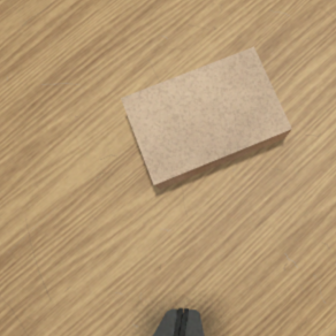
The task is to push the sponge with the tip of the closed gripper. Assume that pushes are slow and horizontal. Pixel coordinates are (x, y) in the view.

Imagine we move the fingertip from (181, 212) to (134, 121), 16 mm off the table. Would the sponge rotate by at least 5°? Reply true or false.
true

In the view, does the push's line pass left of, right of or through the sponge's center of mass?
Left of it

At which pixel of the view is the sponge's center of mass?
(206, 119)
